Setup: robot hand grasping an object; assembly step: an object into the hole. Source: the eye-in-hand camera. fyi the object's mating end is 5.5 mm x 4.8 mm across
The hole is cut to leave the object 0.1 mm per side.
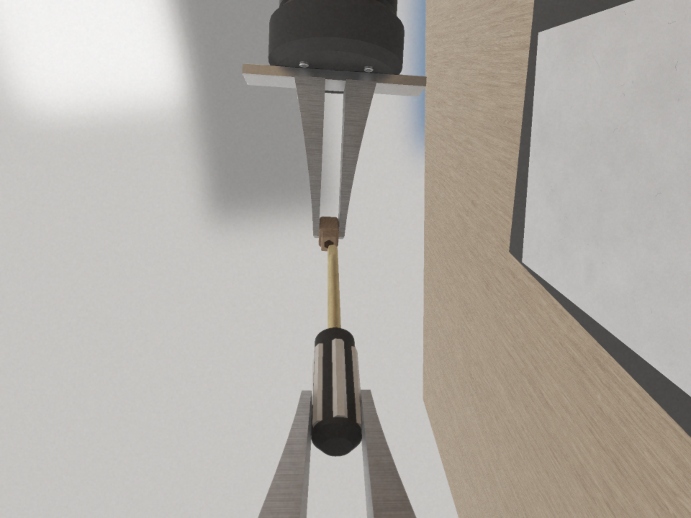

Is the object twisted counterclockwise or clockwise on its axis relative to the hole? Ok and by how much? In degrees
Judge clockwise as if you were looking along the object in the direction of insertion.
clockwise, 13°
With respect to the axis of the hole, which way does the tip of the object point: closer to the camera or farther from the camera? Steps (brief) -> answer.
If it were straight, the object would be seen about 28° from end-on
It's seen about 32° from end-on
Its rear end leans 32 - 28 = 4° farther from the camera, so its tip points closer to the camera
So: closer
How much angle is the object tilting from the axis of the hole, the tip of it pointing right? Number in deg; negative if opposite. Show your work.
Tip at (332, 248)
50 mm back along its center line: (333, 309)
If it were straight, that would be at (334, 303)
The difference has a component of 0.5 px left
At about 2.33 px/mm, that's 0.5 / 2.33 = 0.2 mm
Its rear end leans asin(0.2 / 50) = 0° that way
So: 0
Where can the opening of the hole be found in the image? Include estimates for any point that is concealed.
(328, 244)
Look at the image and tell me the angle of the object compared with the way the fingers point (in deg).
13°
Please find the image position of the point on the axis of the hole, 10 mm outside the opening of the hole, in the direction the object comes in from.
(329, 253)
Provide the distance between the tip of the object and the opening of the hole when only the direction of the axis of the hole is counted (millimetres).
4.2 mm
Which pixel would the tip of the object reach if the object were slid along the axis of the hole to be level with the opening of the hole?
(332, 244)
